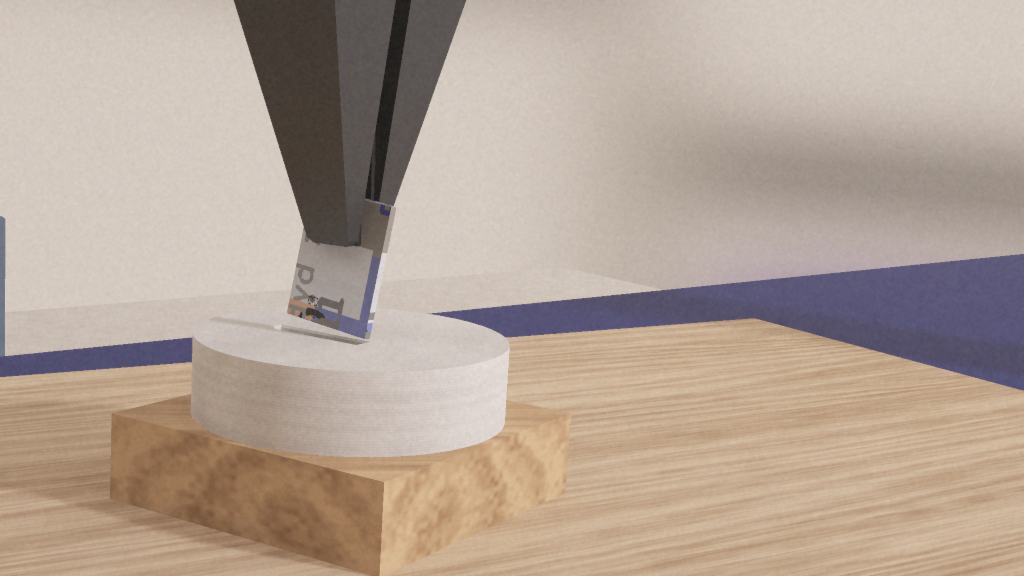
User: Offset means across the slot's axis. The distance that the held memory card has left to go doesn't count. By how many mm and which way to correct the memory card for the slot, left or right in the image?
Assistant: 2.2 mm left
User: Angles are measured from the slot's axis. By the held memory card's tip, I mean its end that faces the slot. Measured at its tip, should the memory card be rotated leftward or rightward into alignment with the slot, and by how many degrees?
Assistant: Rightward, 9°
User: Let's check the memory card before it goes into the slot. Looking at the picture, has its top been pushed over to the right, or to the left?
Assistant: Right
